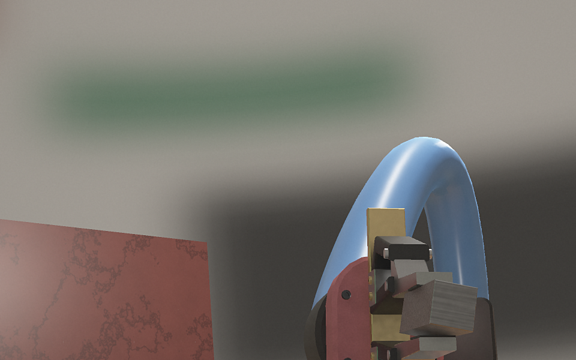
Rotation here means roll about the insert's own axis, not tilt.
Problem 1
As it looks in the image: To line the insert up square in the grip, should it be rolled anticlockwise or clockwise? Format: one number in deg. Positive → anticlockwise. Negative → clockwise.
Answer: 10

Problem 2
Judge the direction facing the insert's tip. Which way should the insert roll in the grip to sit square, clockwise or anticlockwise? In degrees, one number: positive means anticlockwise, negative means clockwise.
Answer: 10
